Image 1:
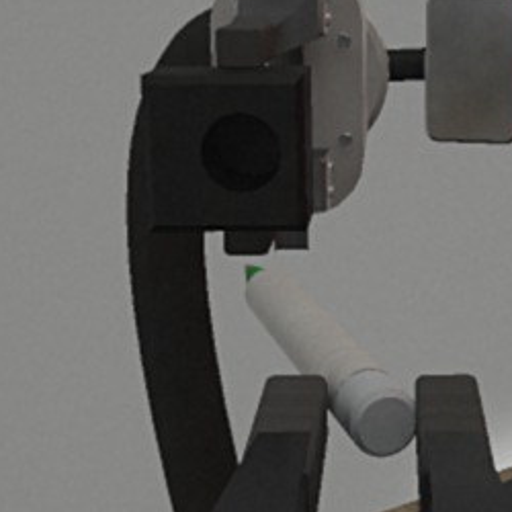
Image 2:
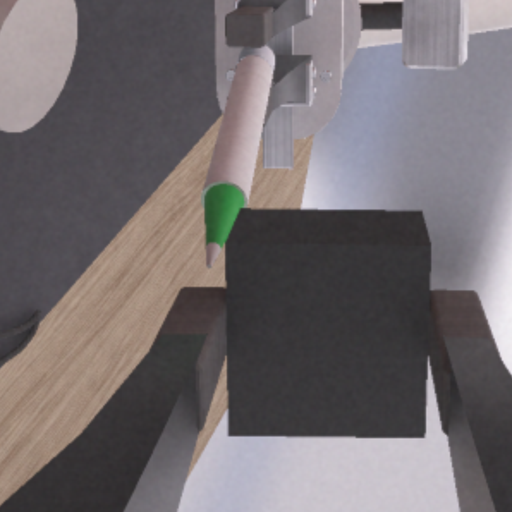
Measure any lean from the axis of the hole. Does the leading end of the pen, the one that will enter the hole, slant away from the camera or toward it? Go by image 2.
away
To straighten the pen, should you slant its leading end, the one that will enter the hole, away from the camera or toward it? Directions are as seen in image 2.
toward
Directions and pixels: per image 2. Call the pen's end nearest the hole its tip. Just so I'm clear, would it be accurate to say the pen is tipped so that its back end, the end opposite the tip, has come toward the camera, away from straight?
Yes
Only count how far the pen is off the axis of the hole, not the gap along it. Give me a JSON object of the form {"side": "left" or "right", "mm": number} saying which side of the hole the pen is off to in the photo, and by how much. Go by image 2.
{"side": "left", "mm": 25.0}
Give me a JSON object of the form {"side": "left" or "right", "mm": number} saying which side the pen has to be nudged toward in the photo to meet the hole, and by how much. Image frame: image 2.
{"side": "right", "mm": 25.0}
